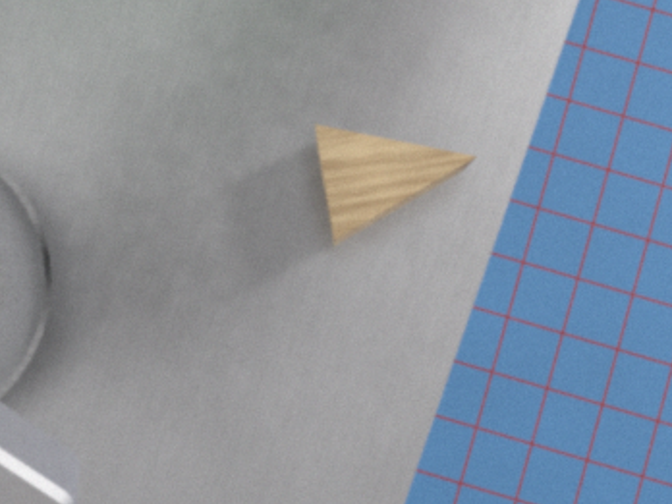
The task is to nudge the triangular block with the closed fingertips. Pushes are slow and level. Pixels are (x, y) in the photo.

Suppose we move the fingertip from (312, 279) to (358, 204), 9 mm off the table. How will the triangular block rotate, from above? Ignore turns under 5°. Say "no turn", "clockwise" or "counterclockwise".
no turn
